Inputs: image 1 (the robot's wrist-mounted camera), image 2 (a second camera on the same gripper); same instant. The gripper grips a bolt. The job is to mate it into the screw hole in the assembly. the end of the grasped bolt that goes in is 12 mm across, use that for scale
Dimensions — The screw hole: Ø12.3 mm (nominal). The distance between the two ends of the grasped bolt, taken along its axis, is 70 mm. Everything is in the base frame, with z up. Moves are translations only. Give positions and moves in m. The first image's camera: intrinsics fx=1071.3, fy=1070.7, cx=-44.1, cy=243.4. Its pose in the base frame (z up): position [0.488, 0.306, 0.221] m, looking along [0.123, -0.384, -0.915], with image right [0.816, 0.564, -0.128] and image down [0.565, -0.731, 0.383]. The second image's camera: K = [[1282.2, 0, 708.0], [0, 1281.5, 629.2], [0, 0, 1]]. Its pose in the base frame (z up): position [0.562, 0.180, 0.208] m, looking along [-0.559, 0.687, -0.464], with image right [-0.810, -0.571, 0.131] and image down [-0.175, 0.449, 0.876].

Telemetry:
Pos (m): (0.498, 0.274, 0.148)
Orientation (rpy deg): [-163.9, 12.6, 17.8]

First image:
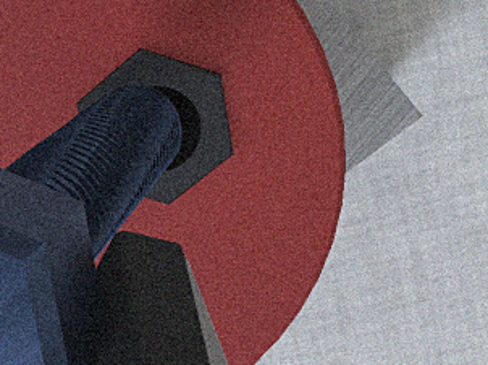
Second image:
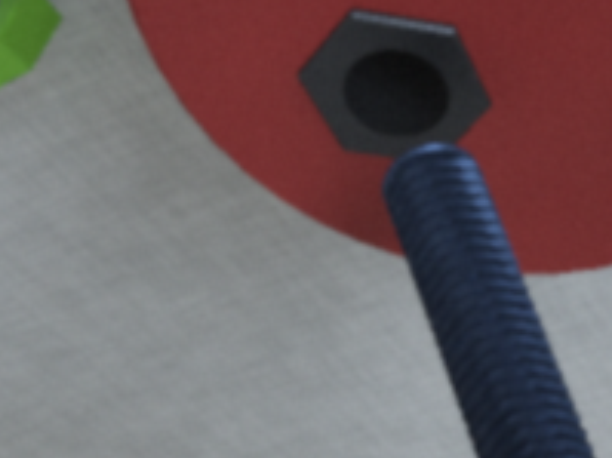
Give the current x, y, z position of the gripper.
(0.498, 0.274, 0.148)
